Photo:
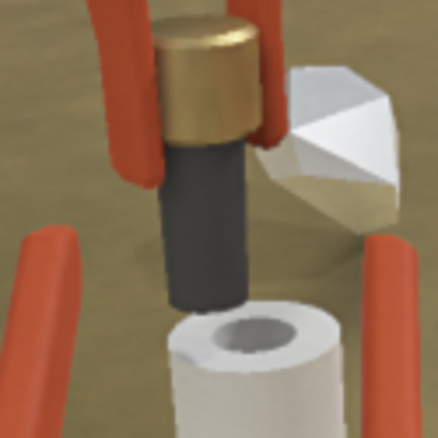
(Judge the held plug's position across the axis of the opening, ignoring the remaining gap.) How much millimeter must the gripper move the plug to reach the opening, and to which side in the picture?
5.9 mm to the right
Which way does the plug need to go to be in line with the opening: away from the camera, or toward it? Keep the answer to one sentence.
It needs to go away from the camera.
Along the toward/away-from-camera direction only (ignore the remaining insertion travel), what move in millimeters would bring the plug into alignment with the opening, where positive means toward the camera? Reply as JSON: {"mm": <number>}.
{"mm": -5.2}
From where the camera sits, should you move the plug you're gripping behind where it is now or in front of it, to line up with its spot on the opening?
Behind
